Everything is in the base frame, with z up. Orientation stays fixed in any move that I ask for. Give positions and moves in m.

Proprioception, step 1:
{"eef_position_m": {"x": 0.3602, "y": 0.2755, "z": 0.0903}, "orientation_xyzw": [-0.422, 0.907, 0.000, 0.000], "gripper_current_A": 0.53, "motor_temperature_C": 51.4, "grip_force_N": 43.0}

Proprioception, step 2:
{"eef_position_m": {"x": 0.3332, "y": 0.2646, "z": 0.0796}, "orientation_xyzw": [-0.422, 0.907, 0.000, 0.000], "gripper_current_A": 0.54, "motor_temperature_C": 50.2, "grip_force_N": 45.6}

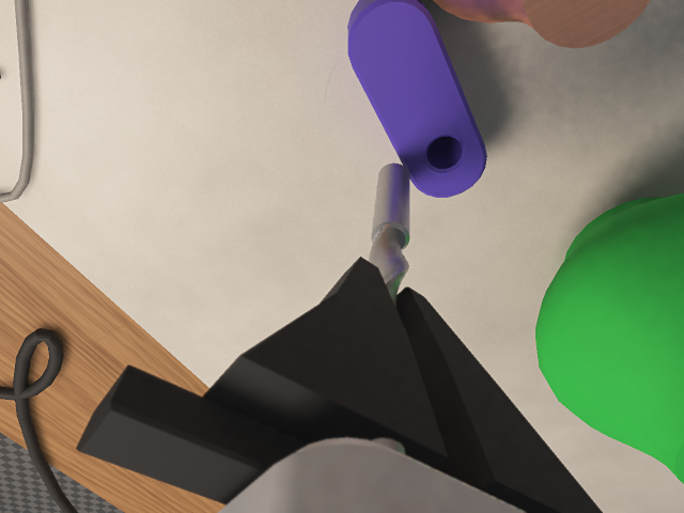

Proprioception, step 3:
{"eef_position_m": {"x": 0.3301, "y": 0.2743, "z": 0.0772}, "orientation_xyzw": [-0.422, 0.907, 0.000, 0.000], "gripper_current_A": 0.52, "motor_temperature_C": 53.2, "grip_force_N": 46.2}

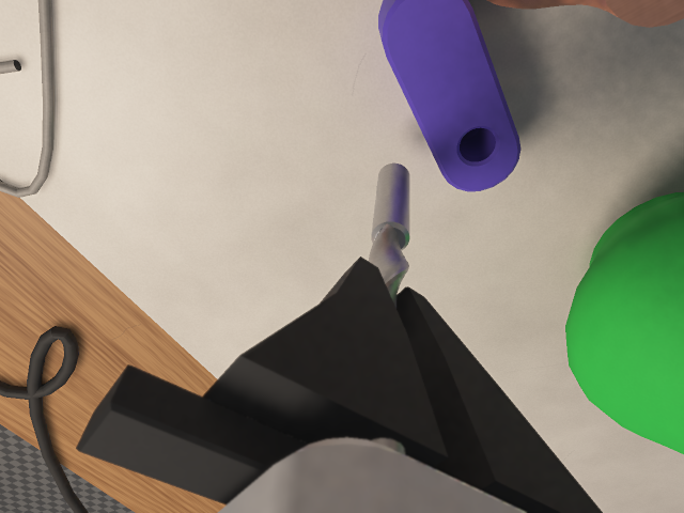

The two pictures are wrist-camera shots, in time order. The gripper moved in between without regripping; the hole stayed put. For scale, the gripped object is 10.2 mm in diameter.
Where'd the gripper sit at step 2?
{"x": 0.3332, "y": 0.2646, "z": 0.0796}

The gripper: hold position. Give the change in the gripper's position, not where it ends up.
{"x": 0.0000, "y": 0.0000, "z": 0.0000}
